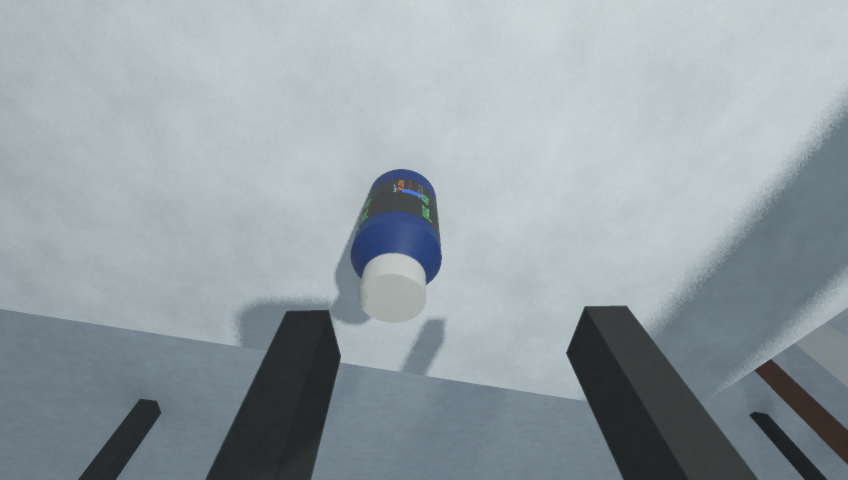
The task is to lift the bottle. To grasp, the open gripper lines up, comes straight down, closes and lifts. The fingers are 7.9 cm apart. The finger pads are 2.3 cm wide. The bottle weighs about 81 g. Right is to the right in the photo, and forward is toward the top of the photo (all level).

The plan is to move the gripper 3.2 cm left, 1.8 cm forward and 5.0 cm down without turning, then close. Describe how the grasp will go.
It slips out as the fingers close.

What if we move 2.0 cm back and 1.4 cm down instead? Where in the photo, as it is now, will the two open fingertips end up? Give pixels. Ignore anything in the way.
[352, 335] and [544, 332]

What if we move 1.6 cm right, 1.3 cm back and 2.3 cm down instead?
[392, 305] and [579, 302]
